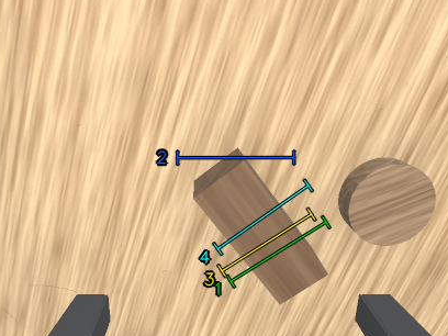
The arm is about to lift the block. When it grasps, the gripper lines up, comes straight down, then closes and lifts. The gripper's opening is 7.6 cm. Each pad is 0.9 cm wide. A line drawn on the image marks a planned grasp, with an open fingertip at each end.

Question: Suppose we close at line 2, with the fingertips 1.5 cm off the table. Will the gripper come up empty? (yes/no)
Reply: yes
